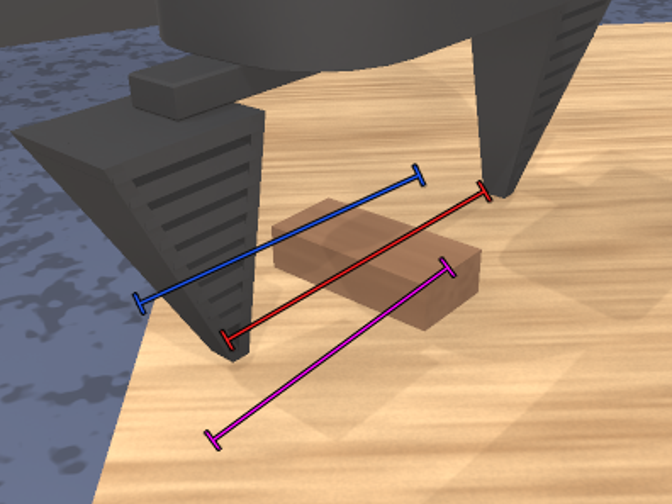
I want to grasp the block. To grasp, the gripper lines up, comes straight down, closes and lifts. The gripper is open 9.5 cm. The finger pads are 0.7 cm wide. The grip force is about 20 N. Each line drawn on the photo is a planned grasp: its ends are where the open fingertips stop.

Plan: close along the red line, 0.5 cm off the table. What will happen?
It's held firmly, and lifts cleanly.
